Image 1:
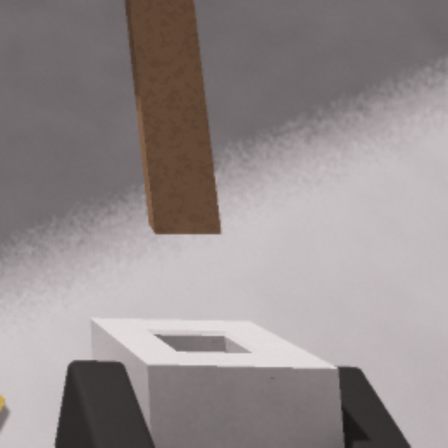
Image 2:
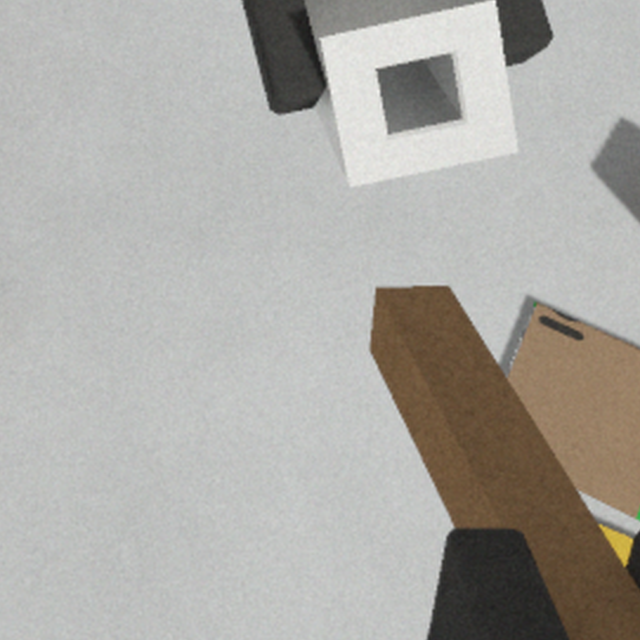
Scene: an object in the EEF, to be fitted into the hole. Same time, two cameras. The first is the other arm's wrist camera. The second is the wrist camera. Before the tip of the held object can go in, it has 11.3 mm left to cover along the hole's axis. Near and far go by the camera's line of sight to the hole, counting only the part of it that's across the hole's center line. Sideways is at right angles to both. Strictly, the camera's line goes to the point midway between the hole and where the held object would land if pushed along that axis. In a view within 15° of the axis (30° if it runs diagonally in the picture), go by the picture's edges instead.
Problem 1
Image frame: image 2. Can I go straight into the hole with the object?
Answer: No. Tilt the object's tail end 3° left, pivoting on its tip. Roll it 14° counterclockwise, as seen from its tail end. Shift the object 15.6 mm right and 24.4 mm toward the camera. Then slide it straight in.
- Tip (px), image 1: (183, 229)
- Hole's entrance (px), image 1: (202, 340)
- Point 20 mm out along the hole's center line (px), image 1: (194, 195)
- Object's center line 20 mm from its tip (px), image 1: (170, 110)
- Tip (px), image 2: (409, 318)
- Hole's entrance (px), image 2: (420, 95)
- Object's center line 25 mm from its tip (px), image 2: (474, 438)
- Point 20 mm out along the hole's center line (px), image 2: (463, 164)
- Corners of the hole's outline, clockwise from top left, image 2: (376, 70), (452, 54), (463, 120), (388, 136)
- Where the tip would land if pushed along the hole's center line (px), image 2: (388, 272)
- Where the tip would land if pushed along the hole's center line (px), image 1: (187, 298)
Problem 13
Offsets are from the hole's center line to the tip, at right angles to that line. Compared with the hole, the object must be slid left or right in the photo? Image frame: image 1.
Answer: Right
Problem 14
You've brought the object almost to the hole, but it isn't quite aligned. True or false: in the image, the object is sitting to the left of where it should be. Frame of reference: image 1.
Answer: True
